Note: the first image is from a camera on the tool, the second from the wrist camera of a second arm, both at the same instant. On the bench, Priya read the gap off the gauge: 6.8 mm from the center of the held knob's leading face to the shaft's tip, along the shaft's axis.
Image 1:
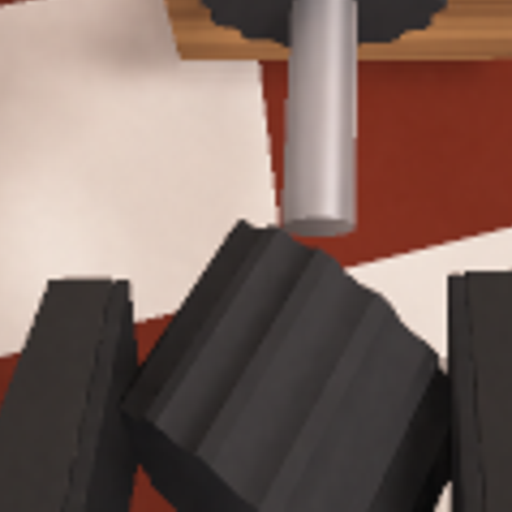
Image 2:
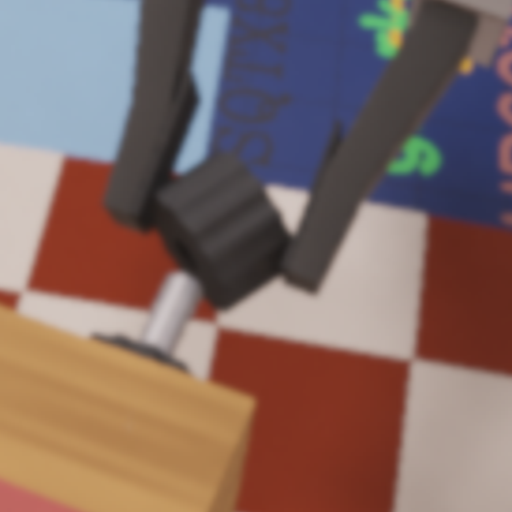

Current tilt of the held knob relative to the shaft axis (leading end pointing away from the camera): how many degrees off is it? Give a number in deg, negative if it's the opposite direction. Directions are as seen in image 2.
16.6
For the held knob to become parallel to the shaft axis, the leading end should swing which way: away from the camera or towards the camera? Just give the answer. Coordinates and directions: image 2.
Towards
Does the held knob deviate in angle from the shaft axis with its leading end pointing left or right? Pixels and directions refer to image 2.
Left
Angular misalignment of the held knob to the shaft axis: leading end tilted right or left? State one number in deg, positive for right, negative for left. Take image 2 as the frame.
-30.2
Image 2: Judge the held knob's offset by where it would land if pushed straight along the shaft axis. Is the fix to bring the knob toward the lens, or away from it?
Toward the lens, 1.8 mm.
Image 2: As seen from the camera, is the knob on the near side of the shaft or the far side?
far
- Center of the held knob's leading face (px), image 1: [343, 328]
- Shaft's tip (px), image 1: [318, 227]
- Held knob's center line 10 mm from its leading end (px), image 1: [270, 461]
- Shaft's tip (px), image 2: [184, 286]
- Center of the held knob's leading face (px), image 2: [186, 254]
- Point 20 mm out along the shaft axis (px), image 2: [226, 195]
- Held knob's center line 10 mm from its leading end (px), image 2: [234, 223]
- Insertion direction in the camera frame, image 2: [-0.41, 0.80, -0.43]
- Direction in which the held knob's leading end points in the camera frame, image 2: [-0.83, 0.55, -0.11]
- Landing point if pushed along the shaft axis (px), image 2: [171, 286]
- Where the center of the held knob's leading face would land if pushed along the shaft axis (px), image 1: [345, 231]
